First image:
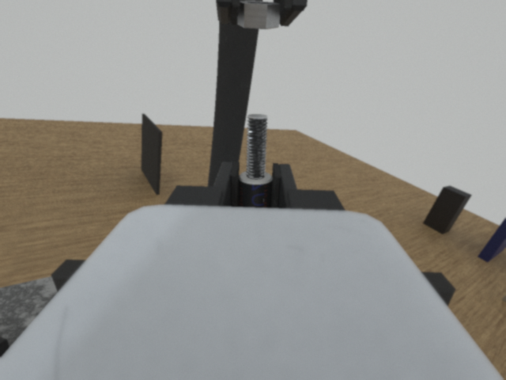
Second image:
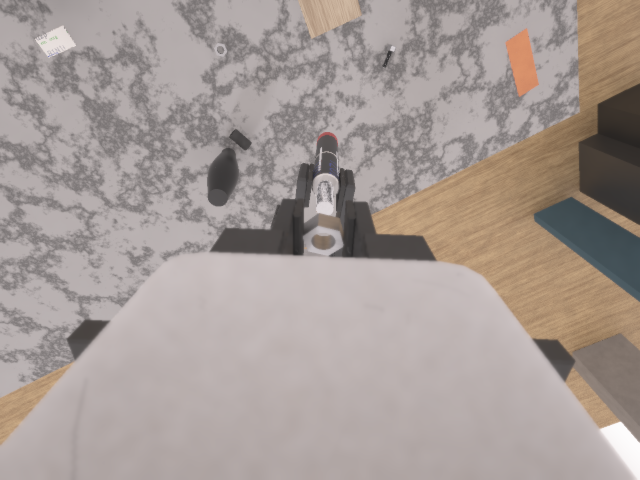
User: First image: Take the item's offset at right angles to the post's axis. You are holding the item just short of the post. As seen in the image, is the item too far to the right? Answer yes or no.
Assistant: No
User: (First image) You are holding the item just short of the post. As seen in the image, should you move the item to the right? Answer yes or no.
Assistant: Yes
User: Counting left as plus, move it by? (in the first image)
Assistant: -0.8 mm
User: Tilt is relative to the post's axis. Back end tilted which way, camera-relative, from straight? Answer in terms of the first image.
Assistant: Toward the camera.
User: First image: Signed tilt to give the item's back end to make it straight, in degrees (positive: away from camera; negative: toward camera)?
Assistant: +13°
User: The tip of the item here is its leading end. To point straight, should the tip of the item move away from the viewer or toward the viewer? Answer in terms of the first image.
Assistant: toward
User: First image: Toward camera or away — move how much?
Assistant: 7.5 mm toward the camera.
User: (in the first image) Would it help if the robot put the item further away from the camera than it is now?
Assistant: No
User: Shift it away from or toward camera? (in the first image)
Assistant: Toward
